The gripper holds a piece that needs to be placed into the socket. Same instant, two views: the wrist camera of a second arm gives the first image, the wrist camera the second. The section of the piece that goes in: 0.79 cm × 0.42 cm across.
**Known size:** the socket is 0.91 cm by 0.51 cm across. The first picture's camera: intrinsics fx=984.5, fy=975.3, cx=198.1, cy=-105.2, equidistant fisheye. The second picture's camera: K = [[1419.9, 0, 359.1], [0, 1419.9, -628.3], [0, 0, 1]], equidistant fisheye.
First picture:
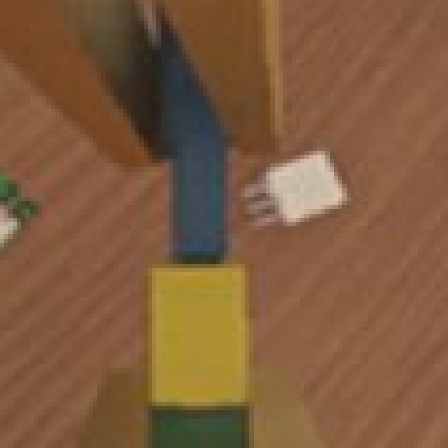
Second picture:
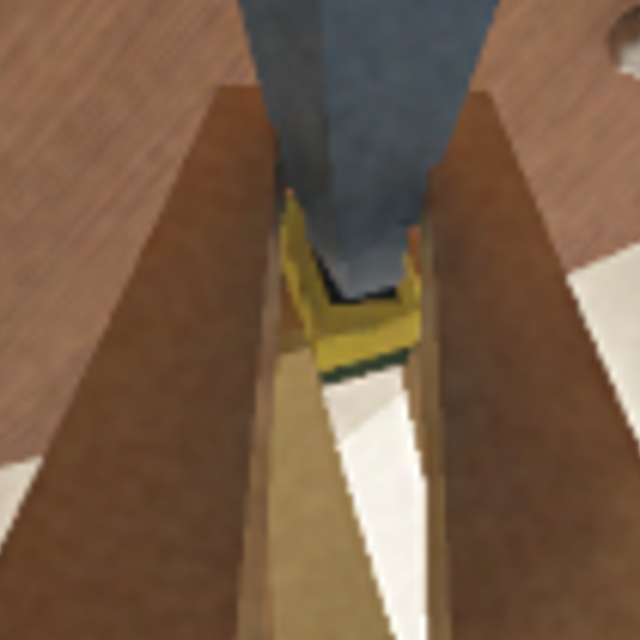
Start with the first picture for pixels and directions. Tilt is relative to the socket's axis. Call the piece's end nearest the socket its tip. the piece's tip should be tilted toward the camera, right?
no
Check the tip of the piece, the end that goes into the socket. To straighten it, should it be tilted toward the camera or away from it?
Away from it
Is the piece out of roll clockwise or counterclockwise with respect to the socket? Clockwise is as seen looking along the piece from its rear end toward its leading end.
Counterclockwise
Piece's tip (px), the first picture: [198, 266]
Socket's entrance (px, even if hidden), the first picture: [198, 275]
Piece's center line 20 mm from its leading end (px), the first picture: [197, 84]
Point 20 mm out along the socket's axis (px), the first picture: [198, 89]
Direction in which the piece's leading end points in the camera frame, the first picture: [0.01, 0.81, -0.59]
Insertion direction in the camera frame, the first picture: [0.00, 0.85, -0.53]
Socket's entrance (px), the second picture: [349, 256]
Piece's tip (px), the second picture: [350, 256]
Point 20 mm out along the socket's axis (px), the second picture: [359, 184]
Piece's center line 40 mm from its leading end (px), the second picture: [354, 28]
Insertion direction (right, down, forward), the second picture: [-0.04, 0.76, 0.65]
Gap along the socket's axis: 1 mm
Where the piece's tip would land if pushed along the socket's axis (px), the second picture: [350, 259]
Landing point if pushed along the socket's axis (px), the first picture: [198, 275]
